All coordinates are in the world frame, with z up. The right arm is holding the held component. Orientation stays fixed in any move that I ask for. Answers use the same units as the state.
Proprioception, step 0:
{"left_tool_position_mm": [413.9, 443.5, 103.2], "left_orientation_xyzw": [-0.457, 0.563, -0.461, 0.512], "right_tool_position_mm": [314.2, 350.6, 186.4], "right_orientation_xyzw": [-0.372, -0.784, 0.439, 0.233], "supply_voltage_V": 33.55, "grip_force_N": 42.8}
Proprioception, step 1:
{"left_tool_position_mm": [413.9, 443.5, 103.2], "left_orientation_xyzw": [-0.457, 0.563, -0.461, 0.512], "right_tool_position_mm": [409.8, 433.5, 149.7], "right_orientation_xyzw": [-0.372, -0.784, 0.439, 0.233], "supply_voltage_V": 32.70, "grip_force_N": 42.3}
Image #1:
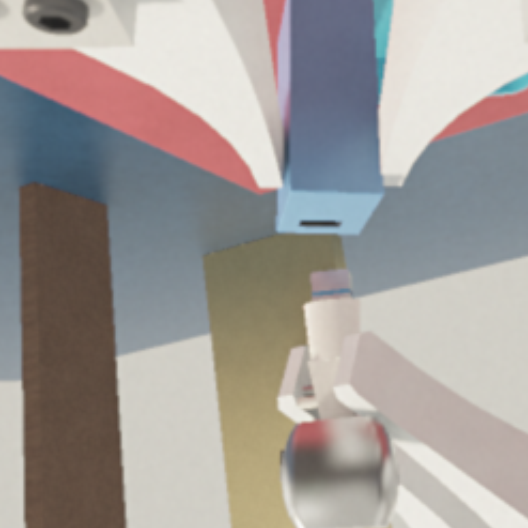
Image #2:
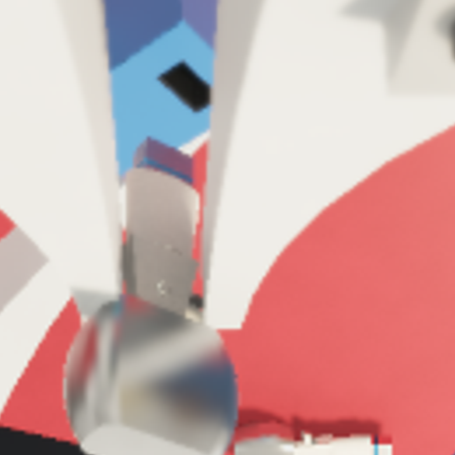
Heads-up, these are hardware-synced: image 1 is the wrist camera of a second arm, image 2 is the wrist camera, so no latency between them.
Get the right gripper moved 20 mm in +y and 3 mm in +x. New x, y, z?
[412.8, 453.5, 149.7]
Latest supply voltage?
32.70 V
